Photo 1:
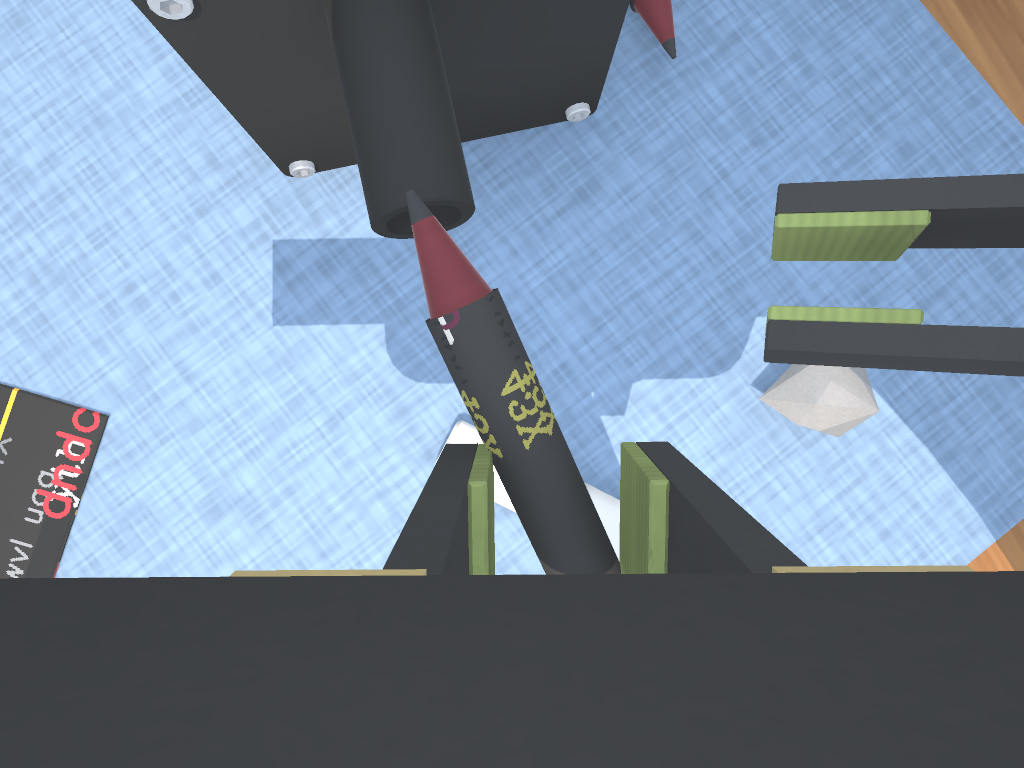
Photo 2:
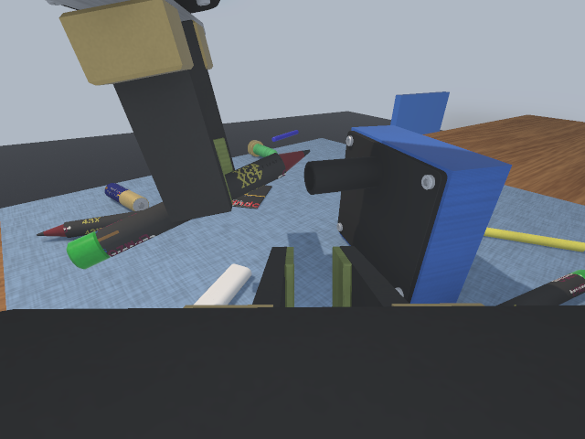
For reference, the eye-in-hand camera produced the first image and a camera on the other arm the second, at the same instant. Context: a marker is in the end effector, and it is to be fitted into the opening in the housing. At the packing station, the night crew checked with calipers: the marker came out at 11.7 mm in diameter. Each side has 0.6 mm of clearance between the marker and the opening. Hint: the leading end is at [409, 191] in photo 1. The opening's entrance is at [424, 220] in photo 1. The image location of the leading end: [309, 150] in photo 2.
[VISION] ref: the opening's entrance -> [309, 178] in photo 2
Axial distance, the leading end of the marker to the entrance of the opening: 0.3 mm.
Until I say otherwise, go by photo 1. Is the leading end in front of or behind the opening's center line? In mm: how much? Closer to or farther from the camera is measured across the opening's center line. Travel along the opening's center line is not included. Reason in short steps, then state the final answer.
Photo 1: leading end at [409, 191], opening at [424, 220]
Photo 2: leading end at [309, 150], opening at [309, 178]
Let g be the gap along the axis, d the offset away from photo 1's camera, and s the offset to the right in photo 1
s ≈ -1.3 mm
In photo 1 it looks -4.3 mm out along the axis: 0.95 g + 0.33 d = -4.3
In photo 2 it looks -13.5 mm across the axis (down is positive): 0.9 d + 0.43 s = -13.5
Solving: g = 0.5 mm, d = -14.4 mm
=> 14.4 mm in front

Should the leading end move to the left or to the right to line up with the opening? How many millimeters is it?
1.3 mm right

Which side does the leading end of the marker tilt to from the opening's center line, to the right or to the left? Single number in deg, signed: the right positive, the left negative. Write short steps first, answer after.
Leading end at [409, 191]
50 mm back along its center line: [548, 493]
If it were straight, that would be at [484, 541]
The difference has a component of 76.5 px to the right
At about 6.78 px/mm, that's 76.5 / 6.78 = 11.3 mm
Its rear end leans asin(11.3 / 50) = 13° that way, so its leading end points to the left
=> -13

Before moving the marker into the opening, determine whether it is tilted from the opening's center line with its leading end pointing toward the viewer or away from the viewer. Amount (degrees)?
14 deg toward
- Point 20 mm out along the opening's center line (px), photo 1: [449, 339]
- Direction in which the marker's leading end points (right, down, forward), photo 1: [-0.41, -0.89, -0.21]
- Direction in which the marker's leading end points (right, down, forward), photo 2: [0.84, -0.45, 0.31]
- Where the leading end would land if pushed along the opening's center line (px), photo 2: [310, 150]
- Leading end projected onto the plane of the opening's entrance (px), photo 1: [408, 188]
